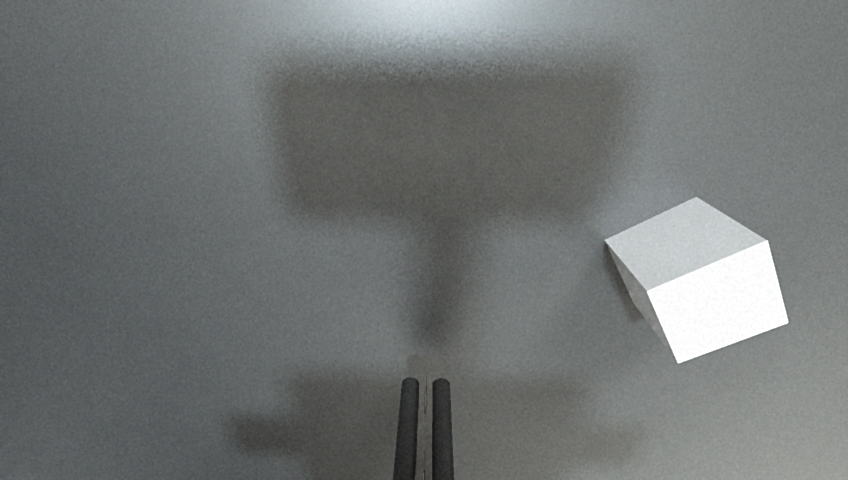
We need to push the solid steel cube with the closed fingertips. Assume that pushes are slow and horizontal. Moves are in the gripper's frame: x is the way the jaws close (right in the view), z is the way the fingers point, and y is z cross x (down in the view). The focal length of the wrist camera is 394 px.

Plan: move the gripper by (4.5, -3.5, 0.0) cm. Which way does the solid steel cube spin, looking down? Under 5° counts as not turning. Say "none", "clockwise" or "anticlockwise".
clockwise

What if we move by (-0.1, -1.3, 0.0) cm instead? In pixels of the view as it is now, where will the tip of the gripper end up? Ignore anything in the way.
(424, 349)

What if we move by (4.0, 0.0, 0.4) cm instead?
(582, 380)

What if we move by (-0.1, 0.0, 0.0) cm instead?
(421, 389)

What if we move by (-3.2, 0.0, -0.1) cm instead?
(292, 390)
